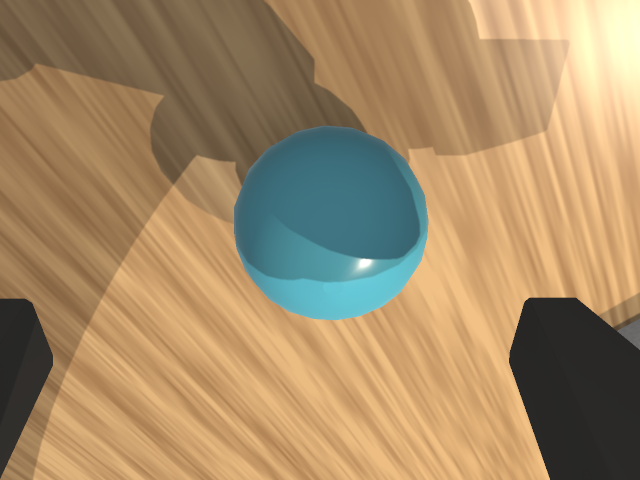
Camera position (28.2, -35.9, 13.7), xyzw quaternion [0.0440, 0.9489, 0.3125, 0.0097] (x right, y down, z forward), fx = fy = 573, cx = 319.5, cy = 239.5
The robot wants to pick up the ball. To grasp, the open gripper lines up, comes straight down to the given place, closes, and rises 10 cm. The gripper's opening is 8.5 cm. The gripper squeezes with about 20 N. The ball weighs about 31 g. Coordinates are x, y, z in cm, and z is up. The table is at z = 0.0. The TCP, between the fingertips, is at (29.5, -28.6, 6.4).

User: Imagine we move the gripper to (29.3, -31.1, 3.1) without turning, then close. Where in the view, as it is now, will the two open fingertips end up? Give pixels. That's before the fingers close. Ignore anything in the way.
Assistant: (67, 122) and (491, 122)

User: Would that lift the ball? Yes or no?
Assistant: No

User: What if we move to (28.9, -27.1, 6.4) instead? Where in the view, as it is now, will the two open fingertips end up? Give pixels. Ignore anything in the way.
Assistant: (100, 382) and (537, 380)
